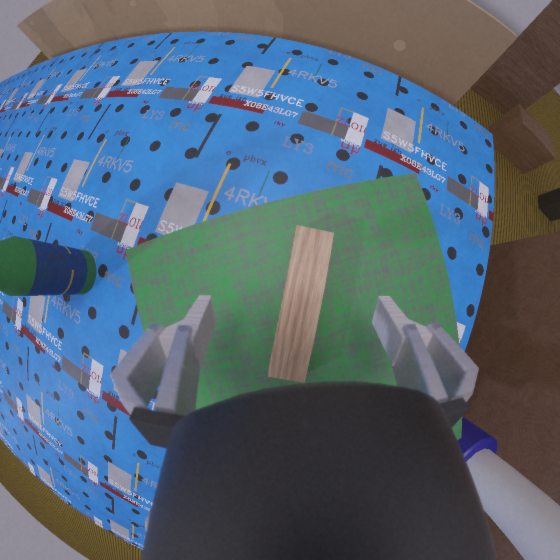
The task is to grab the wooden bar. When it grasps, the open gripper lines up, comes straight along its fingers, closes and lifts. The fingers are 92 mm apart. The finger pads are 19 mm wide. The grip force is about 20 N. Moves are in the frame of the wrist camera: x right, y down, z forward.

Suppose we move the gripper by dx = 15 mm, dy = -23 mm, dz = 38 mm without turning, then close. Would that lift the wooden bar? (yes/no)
no

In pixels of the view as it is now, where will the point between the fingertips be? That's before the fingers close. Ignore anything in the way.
(314, 271)
